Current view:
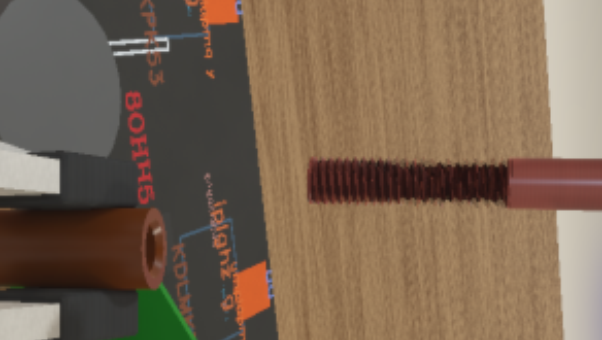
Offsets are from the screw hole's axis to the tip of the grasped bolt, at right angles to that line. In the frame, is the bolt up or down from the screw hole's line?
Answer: It's up from the line in the frame.
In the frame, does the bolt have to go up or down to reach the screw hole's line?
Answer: It has to go down in the frame.
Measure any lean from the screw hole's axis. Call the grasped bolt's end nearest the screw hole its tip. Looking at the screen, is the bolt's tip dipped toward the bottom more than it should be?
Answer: No
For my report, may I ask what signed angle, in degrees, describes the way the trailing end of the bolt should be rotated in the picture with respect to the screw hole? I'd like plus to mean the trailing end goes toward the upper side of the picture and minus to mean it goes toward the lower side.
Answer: +2°
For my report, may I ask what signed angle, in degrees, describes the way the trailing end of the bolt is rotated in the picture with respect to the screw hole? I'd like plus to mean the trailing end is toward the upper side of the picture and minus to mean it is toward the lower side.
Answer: -2°
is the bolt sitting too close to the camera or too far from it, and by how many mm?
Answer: too close to the camera, 5.8 mm
